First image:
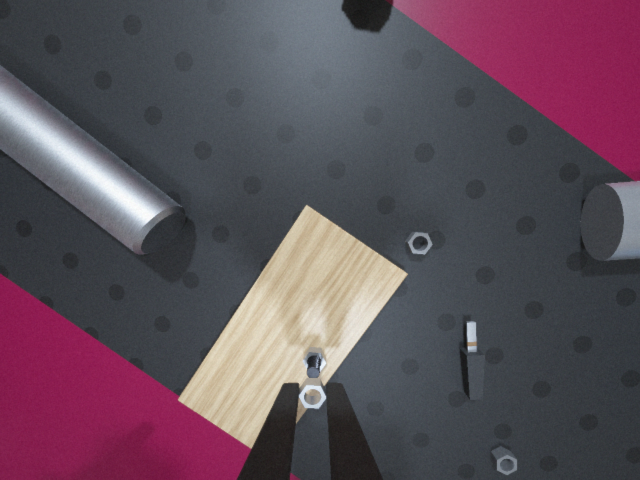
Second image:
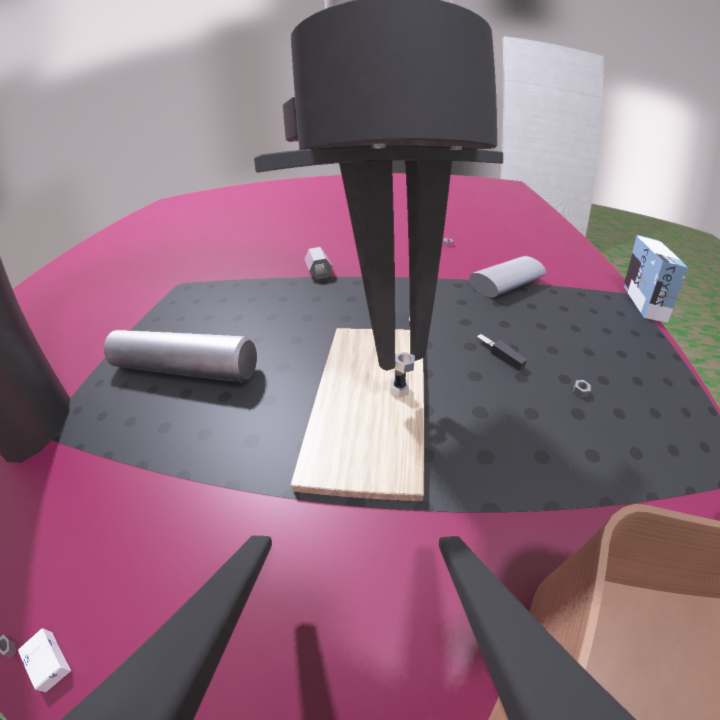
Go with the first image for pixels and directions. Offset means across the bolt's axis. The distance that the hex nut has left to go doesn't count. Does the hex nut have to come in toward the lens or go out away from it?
in
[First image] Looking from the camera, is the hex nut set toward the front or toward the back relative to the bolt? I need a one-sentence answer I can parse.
It is set toward the back.
